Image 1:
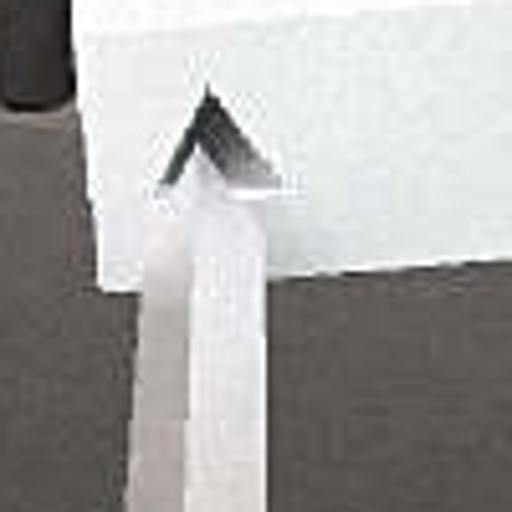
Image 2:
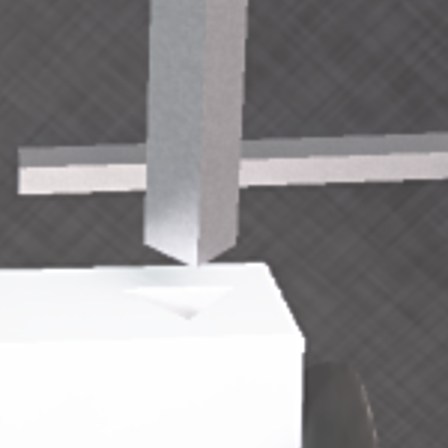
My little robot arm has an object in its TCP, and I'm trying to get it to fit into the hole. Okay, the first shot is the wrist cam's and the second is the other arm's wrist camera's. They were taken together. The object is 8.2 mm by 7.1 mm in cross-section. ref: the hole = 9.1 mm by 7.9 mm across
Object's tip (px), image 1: (202, 206)
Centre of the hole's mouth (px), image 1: (215, 161)
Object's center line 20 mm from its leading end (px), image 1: (197, 345)
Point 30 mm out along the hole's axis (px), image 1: (224, 367)
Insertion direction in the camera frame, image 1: [-0.02, -0.50, 0.86]
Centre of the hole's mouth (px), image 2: (181, 298)
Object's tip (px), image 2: (192, 251)
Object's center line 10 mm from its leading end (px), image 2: (196, 139)
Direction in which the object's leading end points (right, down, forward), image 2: [-0.02, 0.94, 0.34]
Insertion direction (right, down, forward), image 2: [0.01, 0.94, 0.34]
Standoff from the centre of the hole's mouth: 0.004 m
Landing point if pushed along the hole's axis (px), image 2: (192, 291)
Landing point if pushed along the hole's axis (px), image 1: (201, 184)
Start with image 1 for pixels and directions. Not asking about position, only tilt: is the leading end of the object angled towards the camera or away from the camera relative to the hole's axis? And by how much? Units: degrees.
0°
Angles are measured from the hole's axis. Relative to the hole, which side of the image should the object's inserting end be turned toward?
Left
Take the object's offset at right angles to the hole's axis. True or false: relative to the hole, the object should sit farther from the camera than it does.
False
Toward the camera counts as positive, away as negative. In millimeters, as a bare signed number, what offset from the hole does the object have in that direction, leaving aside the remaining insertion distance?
-2
